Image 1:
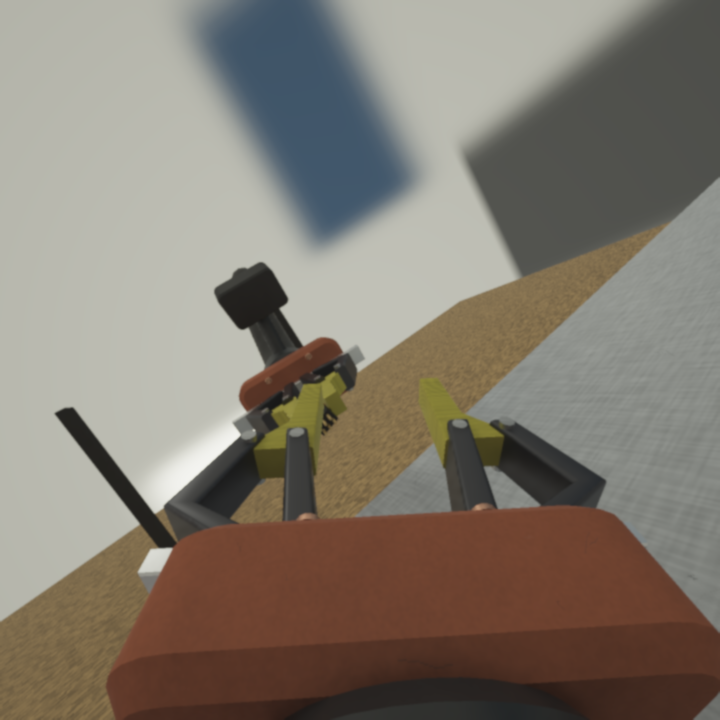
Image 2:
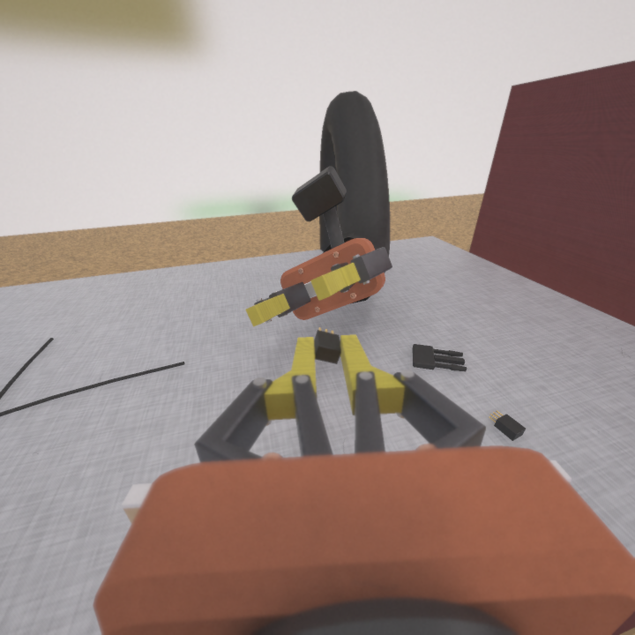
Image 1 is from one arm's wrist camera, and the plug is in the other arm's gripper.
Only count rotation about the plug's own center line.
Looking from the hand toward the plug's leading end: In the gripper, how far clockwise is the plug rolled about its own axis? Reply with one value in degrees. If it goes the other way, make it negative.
+18
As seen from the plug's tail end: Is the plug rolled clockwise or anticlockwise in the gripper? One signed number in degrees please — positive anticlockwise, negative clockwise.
-18
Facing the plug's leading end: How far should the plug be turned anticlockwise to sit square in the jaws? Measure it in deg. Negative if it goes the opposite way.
-18
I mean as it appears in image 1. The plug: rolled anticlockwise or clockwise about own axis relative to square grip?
Anticlockwise
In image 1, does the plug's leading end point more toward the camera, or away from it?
Toward
